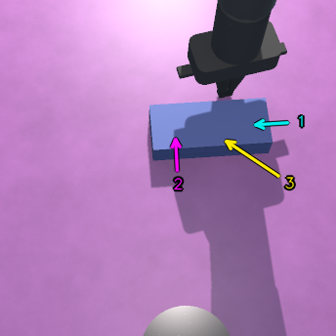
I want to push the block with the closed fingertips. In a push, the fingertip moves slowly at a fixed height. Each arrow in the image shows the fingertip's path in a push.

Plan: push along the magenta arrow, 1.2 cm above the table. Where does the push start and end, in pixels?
From (177, 170) to (175, 139)

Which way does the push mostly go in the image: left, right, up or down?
up

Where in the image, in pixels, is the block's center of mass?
(209, 129)

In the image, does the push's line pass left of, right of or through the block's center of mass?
Left of it

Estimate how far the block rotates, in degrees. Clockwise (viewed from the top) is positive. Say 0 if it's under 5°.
18
